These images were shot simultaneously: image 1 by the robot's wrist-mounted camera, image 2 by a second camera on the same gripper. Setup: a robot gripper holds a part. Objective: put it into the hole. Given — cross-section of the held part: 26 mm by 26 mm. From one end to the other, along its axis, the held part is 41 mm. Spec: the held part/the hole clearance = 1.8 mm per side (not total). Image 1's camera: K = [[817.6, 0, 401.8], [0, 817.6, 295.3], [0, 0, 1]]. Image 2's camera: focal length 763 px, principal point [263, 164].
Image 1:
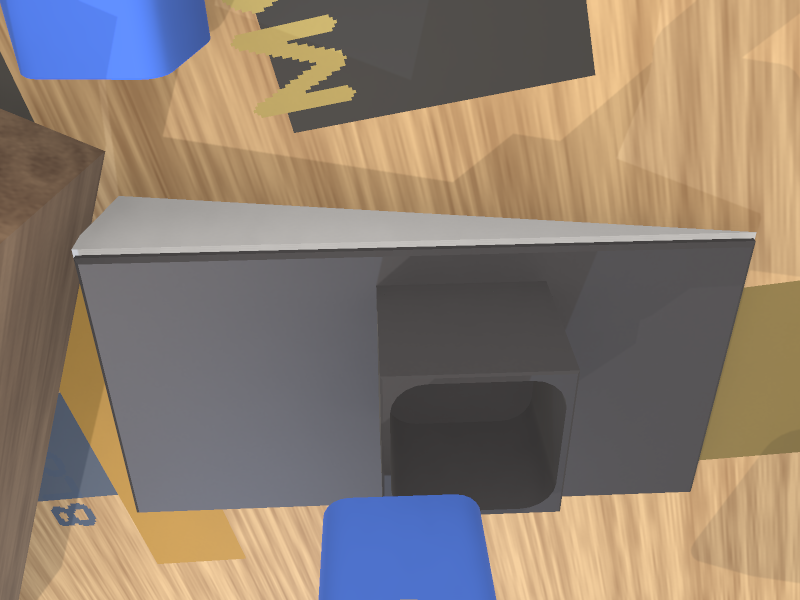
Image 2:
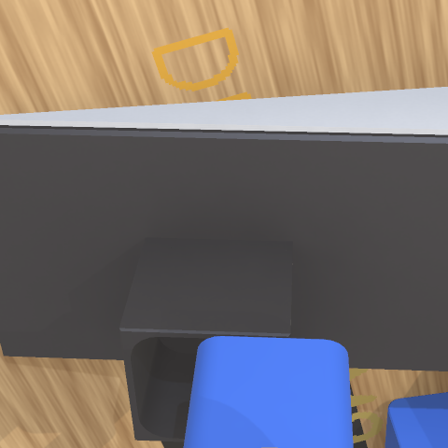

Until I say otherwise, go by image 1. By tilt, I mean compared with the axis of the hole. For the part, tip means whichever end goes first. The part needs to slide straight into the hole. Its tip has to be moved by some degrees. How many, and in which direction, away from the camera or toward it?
4 degrees, toward the camera.

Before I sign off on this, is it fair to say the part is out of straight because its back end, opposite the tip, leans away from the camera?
No

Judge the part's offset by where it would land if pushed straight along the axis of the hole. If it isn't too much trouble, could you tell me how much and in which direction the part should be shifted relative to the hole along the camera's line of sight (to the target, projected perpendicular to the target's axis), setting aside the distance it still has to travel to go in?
12.4 mm toward the camera

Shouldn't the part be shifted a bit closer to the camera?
Yes

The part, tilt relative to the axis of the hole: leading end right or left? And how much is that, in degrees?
0°

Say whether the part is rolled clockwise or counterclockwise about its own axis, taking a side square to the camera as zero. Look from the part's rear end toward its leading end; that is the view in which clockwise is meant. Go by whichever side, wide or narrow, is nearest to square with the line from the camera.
clockwise
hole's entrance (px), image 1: [476, 450]
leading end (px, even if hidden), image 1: [402, 553]
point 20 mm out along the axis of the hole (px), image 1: [492, 541]
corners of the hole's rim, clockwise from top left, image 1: [389, 385], [570, 379], [552, 507], [391, 513]
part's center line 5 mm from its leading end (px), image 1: [403, 575]
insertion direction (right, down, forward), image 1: [-0.05, -0.53, 0.84]
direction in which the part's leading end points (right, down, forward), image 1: [-0.04, -0.47, 0.88]
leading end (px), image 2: [272, 384]
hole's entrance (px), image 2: [207, 391]
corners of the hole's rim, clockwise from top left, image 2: [127, 335], [282, 340], [280, 442], [141, 436]
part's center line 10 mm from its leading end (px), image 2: [270, 433]
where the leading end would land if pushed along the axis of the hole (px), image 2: [274, 344]
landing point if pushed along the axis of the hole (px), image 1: [399, 509]
